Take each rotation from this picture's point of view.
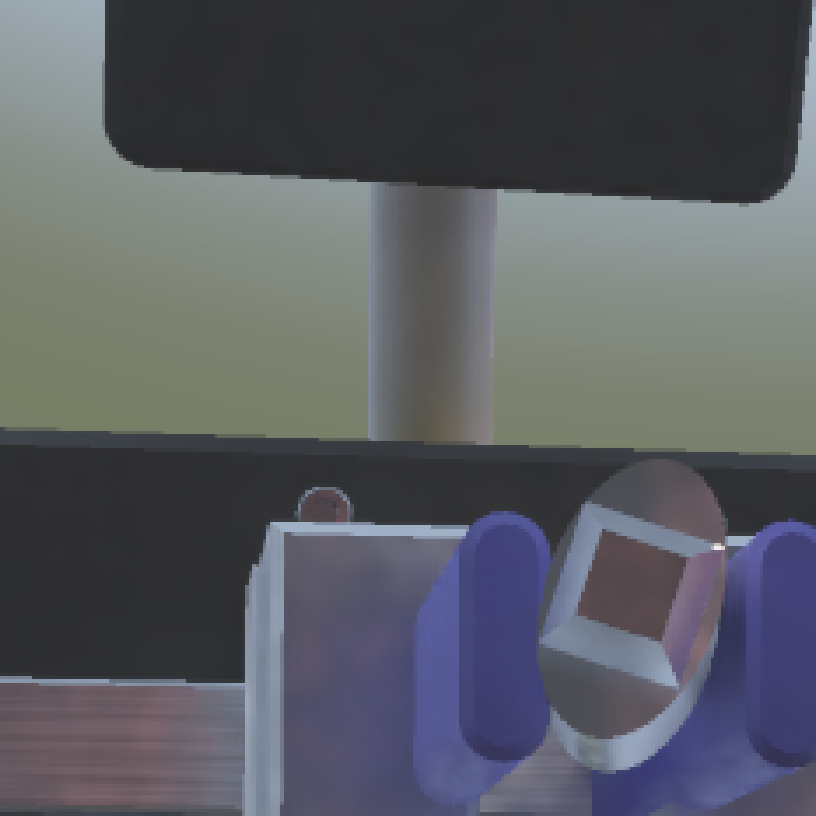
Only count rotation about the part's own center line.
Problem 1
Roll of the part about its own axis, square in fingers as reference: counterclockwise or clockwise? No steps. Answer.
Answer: Clockwise

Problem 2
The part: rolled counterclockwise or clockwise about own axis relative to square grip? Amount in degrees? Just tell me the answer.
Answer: 17.8 deg clockwise
